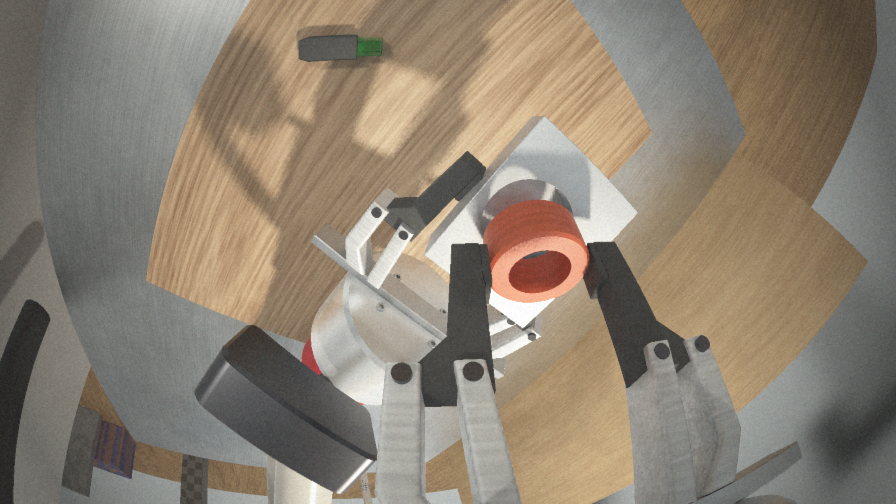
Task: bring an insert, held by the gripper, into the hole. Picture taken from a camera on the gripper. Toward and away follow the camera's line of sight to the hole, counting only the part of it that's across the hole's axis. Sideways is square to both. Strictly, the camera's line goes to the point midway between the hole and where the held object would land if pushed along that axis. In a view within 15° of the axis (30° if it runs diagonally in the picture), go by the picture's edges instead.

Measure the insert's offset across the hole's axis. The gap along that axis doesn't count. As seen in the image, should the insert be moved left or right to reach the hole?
Right
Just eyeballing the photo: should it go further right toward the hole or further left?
It should go further right.
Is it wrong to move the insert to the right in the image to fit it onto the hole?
No
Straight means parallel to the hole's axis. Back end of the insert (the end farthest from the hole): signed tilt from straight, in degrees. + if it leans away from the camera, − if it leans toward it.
22°
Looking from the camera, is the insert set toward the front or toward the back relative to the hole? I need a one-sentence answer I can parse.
It is set toward the back.
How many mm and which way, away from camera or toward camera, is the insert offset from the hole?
1.8 mm away from the camera.
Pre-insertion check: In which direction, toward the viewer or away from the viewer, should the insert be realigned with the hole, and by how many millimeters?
Toward the viewer, 1.8 mm
